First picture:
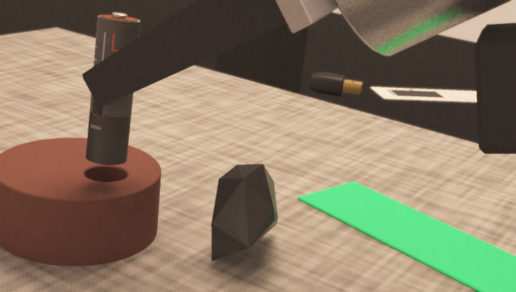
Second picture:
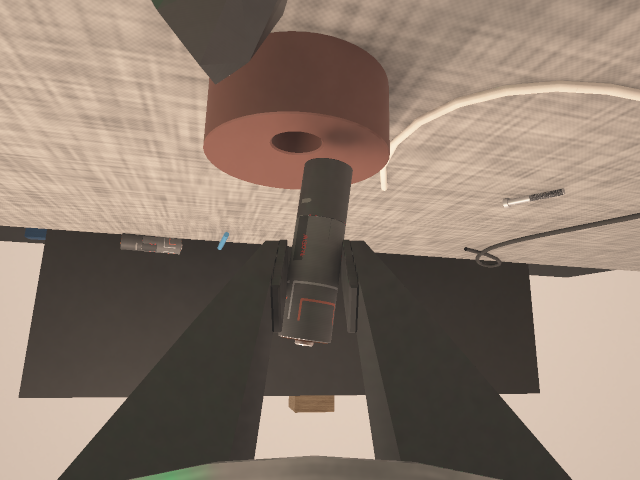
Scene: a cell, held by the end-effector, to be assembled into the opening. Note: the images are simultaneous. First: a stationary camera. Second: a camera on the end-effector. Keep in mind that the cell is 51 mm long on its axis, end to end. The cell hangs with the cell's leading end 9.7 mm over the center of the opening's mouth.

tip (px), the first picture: (106, 159)
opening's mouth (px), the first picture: (105, 172)
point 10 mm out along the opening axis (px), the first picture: (107, 147)
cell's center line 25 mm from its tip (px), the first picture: (112, 90)
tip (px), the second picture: (328, 167)
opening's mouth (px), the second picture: (296, 144)
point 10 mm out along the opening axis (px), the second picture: (295, 174)
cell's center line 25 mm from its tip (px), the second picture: (317, 249)
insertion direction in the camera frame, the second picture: [0.02, -0.97, 0.23]
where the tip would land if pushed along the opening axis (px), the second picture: (329, 136)
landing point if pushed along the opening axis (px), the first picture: (105, 185)
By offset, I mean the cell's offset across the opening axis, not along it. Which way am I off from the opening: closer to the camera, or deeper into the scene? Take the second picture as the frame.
Closer to the camera.
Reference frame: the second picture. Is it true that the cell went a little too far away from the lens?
No
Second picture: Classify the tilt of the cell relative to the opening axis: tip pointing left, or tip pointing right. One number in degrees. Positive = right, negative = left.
7
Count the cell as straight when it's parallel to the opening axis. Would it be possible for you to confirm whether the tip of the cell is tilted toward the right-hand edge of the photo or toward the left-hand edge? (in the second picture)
It is tilted toward the right-hand edge.
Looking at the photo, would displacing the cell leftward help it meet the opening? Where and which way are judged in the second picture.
Yes
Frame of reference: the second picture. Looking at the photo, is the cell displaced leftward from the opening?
No
